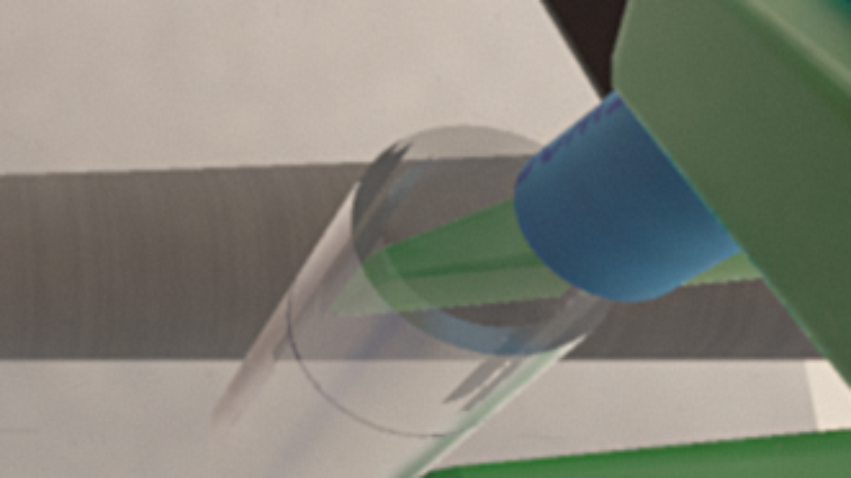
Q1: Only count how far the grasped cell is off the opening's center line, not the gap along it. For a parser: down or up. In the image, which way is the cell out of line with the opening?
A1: down
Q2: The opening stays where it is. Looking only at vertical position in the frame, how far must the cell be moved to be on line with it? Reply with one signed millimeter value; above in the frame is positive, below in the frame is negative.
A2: +1.1 mm
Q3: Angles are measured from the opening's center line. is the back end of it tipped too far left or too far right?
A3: right
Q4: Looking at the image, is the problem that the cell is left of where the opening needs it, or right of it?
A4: It's right of it.
